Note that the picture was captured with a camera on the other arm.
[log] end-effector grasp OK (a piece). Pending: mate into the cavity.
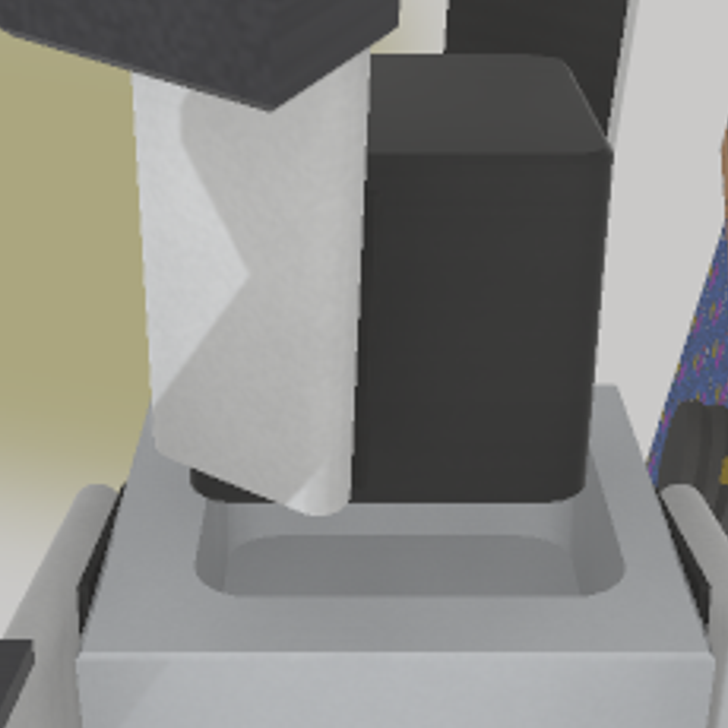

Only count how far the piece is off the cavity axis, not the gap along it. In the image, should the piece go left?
No
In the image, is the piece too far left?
Yes
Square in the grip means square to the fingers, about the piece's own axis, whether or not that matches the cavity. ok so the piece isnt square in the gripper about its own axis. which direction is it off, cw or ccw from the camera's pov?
ccw
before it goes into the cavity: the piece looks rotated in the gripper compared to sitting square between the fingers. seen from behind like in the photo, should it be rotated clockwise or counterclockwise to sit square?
clockwise
